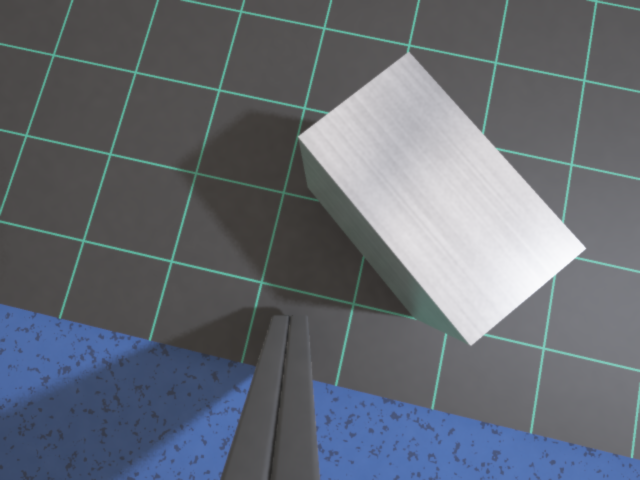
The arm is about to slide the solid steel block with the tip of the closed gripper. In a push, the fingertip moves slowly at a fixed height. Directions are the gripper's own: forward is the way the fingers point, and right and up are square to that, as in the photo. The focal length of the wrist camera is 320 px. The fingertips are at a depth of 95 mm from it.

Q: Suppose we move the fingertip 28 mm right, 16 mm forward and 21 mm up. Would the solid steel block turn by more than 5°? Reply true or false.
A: false
